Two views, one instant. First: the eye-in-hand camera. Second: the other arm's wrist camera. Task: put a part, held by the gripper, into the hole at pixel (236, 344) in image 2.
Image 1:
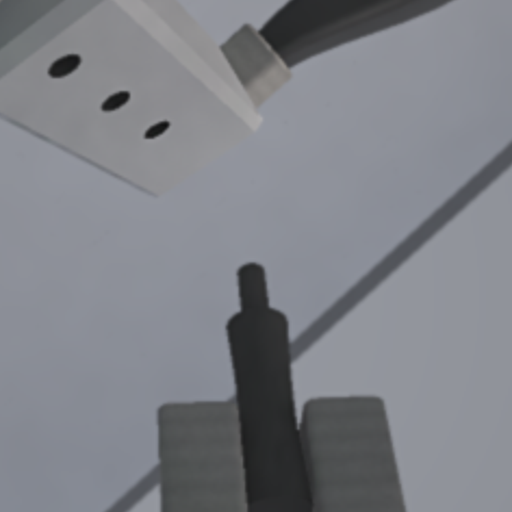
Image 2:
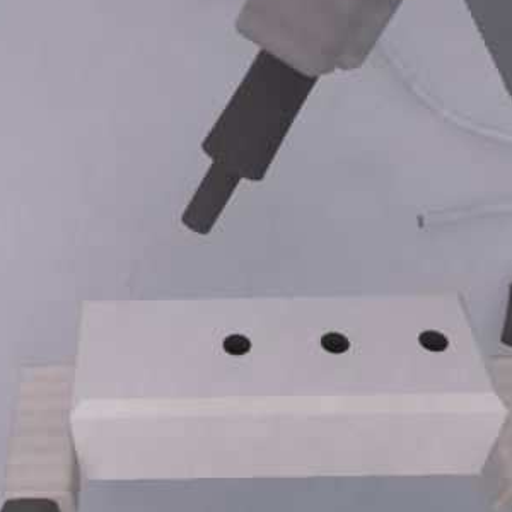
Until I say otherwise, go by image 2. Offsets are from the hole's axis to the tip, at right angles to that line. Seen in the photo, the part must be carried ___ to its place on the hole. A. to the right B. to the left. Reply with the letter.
A
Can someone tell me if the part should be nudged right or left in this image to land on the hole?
It should be nudged right.
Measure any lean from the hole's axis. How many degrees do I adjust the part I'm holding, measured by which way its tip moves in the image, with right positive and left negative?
28°
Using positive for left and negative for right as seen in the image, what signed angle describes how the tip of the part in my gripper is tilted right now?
28°
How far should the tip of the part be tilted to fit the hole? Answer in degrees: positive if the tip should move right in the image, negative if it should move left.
+28°
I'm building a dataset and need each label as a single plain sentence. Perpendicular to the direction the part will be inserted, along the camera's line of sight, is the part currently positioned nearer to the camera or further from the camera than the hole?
It is positioned nearer to the camera.
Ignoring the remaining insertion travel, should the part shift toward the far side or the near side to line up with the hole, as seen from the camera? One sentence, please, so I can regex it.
It should shift toward the far side.
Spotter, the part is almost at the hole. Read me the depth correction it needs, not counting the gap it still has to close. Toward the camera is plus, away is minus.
-0.8 mm
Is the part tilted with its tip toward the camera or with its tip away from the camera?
It's tilted 16° with its tip toward the camera.
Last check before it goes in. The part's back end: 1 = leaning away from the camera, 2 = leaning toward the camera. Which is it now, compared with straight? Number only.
1
